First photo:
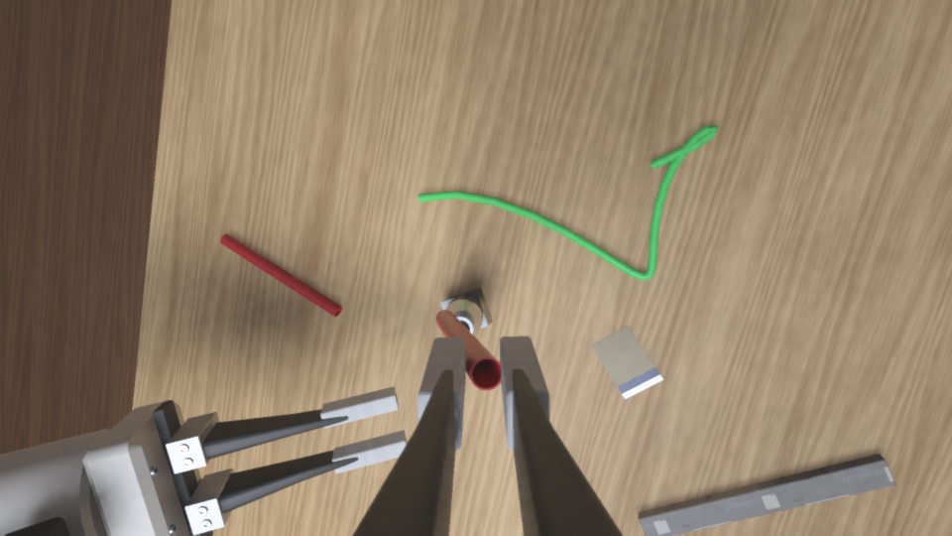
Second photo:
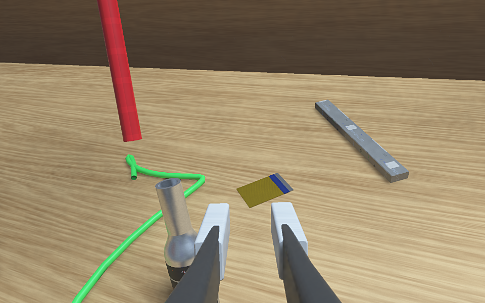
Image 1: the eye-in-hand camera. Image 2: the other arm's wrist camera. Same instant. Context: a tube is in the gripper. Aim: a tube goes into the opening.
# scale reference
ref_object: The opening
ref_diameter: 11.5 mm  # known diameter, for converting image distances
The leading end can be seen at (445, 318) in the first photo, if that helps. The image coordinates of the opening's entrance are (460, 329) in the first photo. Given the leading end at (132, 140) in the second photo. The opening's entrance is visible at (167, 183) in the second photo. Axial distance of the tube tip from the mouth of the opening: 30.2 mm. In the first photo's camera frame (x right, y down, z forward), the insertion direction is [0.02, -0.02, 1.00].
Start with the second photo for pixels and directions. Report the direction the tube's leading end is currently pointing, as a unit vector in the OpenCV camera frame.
[0.13, 0.98, 0.15]
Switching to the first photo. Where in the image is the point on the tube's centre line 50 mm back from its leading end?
(456, 334)
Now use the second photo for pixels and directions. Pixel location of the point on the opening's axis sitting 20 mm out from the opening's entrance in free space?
(159, 151)
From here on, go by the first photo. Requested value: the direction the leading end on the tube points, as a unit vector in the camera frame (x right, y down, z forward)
[-0.15, -0.02, 0.99]
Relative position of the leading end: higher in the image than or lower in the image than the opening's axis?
Higher
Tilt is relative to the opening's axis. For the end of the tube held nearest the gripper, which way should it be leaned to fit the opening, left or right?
left
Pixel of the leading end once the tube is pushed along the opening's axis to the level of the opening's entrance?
(448, 311)
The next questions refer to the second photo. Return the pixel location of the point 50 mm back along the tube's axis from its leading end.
(115, 47)
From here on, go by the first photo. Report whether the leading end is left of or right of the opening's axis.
Left
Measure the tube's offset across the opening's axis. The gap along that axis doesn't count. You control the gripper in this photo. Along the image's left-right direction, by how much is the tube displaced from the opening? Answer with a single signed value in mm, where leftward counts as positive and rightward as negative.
+6.9 mm
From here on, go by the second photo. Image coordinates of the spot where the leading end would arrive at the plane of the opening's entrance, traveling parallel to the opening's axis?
(146, 189)
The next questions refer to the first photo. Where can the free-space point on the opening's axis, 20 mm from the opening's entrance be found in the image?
(458, 335)
